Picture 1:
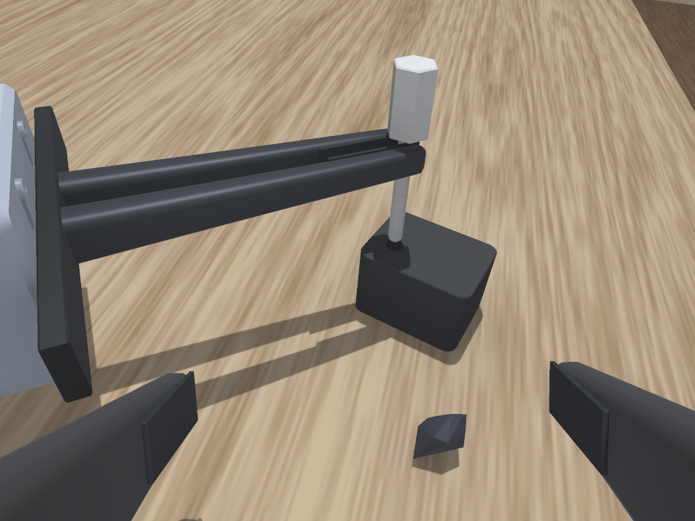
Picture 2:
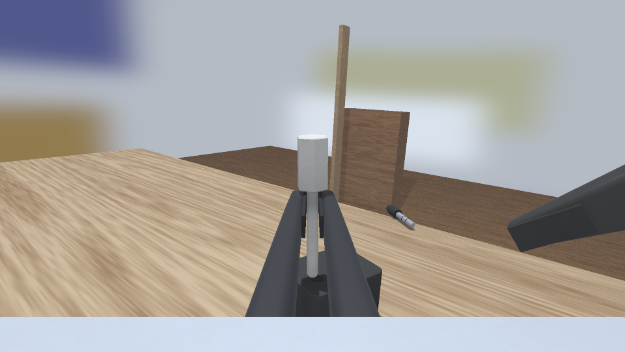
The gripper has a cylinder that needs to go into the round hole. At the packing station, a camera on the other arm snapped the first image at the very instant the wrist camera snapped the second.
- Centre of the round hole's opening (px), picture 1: (394, 244)
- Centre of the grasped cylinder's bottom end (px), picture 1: (394, 240)
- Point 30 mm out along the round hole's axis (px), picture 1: (403, 185)
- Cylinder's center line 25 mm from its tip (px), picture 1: (400, 190)
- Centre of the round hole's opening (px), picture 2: (317, 278)
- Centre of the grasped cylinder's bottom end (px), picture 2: (312, 276)
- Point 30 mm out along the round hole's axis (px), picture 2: (319, 225)
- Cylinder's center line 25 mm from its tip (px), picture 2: (312, 233)
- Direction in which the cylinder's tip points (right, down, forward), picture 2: [0.00, 0.97, 0.25]
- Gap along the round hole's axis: 0.2 mm
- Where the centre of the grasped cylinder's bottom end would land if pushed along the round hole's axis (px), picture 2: (312, 277)
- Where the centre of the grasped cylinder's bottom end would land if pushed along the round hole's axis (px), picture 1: (394, 240)

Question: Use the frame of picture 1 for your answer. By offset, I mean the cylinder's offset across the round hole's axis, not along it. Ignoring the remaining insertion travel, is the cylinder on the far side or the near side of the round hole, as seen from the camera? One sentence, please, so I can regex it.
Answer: It is on the far side.

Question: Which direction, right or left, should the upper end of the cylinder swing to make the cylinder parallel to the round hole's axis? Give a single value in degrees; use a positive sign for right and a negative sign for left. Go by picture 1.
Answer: +2

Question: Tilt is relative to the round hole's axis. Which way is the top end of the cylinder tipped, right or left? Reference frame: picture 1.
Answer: It's tipped left.

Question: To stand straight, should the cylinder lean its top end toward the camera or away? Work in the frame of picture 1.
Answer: toward

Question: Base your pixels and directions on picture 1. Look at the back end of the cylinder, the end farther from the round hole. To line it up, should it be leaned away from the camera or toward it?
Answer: Toward it
